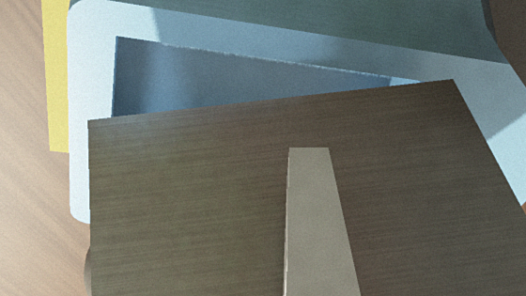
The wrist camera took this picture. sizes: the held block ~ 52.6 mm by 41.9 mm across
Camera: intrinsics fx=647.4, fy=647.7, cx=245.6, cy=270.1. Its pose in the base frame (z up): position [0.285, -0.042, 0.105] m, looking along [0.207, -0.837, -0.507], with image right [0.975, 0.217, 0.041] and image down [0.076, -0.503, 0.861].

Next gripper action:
Tilt the held block's back end 7° left and 4° farther from the camera, pivoting on its leading end. Roll it 13° clockwise, as seen from its back end. Move the held block 1 mm left and 2 mm farther from the camera. Then push it straight in.

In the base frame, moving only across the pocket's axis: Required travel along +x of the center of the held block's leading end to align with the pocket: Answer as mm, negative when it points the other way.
0

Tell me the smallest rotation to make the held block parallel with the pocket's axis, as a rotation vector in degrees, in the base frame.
[6, -5, 0]

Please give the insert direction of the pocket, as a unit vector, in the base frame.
[0.00, 0.00, -1.00]

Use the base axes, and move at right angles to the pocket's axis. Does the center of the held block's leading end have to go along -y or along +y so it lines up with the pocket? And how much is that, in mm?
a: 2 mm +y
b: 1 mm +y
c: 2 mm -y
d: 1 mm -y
c

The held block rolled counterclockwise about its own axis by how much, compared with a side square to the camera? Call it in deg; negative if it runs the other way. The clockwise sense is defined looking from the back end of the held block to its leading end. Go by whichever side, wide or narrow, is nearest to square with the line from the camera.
-10
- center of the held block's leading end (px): [271, 197]
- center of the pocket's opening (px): [261, 154]
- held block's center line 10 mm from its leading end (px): [282, 243]
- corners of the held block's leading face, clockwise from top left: [87, 119], [452, 78], [399, 252], [133, 287]
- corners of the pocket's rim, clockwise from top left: [115, 35], [454, 85], [358, 232], [105, 209]
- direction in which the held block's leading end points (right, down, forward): [-0.16, -0.80, 0.57]
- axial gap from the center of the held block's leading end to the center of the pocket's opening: 12 mm
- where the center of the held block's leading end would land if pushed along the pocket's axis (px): [267, 145]
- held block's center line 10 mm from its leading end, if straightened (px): [274, 247]
